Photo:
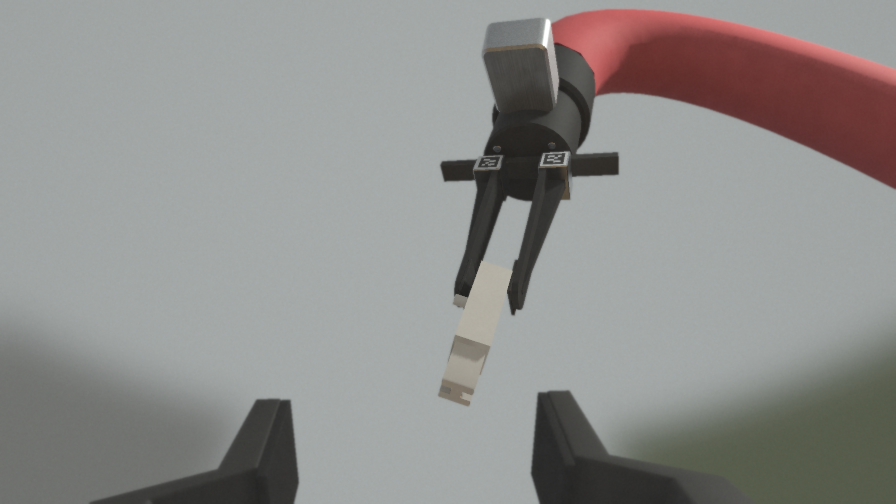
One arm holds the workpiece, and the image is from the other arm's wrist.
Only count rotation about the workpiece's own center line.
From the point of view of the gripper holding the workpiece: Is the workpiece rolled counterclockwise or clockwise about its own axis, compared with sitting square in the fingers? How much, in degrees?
22 degrees counterclockwise

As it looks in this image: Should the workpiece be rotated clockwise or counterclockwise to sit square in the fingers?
counterclockwise

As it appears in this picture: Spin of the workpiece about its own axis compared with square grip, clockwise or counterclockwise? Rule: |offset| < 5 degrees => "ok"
clockwise

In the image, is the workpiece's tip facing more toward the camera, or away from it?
toward
